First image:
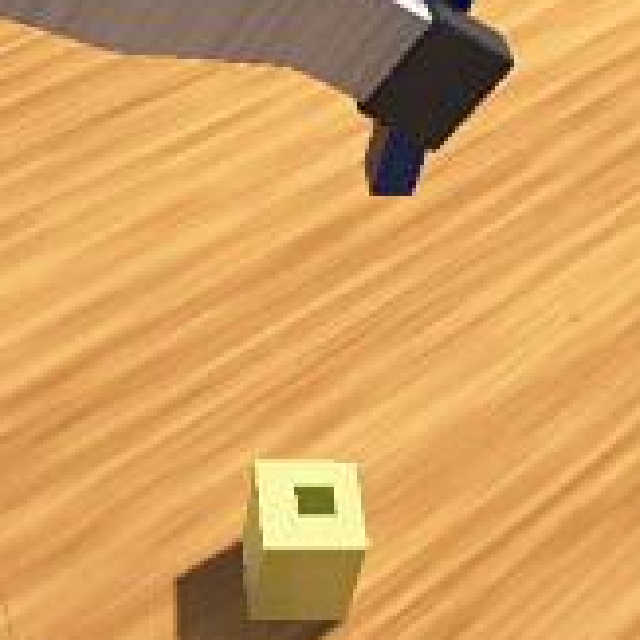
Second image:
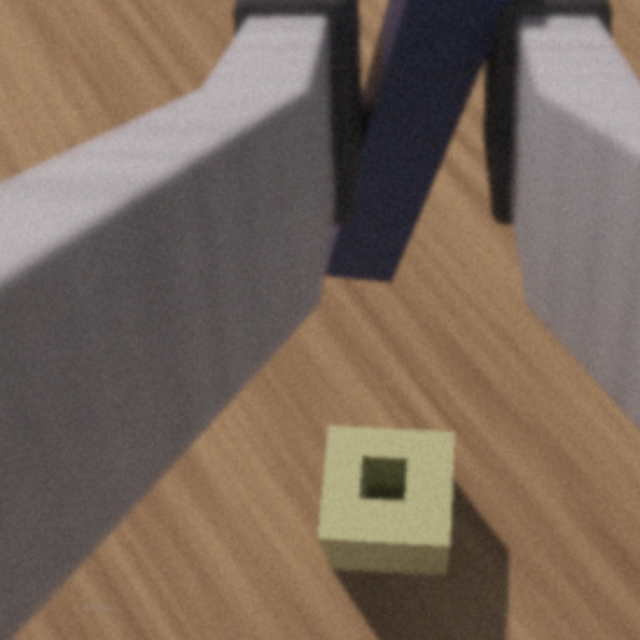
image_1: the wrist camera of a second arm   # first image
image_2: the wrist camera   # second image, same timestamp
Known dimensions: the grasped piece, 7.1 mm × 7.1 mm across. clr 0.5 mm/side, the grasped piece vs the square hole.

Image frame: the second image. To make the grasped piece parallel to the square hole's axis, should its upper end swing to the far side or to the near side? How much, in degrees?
2° to the far side
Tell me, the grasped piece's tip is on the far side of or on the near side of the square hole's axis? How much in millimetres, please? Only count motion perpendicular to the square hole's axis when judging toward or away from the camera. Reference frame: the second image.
0.2 mm to the far side
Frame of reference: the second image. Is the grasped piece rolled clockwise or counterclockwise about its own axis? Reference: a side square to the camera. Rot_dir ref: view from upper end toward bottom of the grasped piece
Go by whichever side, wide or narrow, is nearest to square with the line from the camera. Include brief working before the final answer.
Across its bottom, its midline runs from (326,246) to (392,253)
Square to the camera, that would run from (327,239) to (391,260)
So it's rolled about 15° counterclockwise
=> counterclockwise
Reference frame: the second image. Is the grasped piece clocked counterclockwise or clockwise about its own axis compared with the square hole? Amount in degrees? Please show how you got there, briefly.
Across its bottom, its midline runs from (326,246) to (392,253)
Matched to the square hole, that would run from (326,244) to (392,255)
So it's rolled about 3° counterclockwise
=> 3° counterclockwise
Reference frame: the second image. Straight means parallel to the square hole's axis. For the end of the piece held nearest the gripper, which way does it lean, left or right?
right
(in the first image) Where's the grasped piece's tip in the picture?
(387,179)
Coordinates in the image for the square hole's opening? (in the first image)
(315,500)
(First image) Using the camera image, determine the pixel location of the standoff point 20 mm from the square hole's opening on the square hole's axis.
(330,436)
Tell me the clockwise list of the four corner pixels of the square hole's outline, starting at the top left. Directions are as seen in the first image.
(294,485), (332,485), (337,516), (298,516)
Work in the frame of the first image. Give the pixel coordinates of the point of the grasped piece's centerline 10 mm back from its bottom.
(399,139)
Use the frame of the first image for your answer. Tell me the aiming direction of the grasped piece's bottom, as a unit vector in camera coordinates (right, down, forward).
[0.01, 0.48, 0.88]
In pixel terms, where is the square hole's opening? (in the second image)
(383,478)
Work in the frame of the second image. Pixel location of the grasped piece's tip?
(359,250)
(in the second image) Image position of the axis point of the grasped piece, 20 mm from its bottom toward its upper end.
(394,147)
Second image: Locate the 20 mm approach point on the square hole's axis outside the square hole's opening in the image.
(379,442)
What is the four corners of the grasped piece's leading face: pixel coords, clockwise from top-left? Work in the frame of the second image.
(327,217), (393,224), (391,283), (324,276)
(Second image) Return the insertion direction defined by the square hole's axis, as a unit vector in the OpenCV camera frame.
[0.00, 0.61, 0.79]
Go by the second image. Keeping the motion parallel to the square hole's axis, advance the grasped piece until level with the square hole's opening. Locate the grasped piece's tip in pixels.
(384,477)
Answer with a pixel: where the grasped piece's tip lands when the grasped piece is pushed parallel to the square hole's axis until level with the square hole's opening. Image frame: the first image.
(316,501)
